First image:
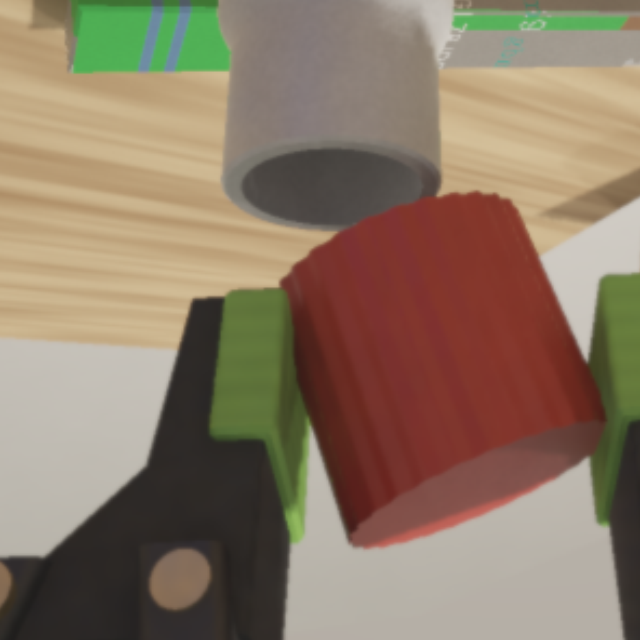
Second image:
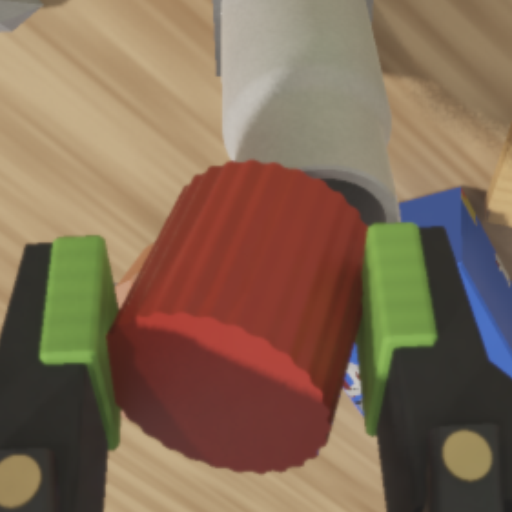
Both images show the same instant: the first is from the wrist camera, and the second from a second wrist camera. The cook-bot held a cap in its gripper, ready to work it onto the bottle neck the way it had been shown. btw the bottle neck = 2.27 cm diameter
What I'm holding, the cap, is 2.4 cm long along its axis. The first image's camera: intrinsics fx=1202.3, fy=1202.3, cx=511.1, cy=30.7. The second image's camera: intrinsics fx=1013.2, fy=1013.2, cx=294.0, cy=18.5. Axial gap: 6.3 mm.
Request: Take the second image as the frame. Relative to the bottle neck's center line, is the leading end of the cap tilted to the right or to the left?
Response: right

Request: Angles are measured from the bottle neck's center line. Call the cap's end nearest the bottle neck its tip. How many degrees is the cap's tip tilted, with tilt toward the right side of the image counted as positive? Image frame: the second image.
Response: 19°

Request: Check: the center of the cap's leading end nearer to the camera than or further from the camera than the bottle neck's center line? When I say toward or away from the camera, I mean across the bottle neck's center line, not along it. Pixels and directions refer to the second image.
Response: nearer

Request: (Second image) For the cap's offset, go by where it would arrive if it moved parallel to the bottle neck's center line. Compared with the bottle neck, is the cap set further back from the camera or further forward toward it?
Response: Further forward

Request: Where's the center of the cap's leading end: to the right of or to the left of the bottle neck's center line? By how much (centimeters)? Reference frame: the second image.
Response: 0.62 cm left

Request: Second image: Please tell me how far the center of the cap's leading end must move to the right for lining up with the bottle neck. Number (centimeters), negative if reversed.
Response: 0.62
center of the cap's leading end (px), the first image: [399, 261]
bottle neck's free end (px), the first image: [332, 189]
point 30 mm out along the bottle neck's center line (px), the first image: [325, 492]
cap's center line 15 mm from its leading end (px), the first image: [450, 394]
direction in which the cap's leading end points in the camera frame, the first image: [-0.38, -0.79, 0.49]
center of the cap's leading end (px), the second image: [273, 240]
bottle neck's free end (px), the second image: [319, 228]
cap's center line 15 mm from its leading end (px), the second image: [237, 331]
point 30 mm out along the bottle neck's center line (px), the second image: [342, 421]
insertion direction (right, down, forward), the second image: [-0.07, -0.56, 0.82]
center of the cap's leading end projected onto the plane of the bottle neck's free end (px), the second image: [271, 205]
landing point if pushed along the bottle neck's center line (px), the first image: [398, 205]
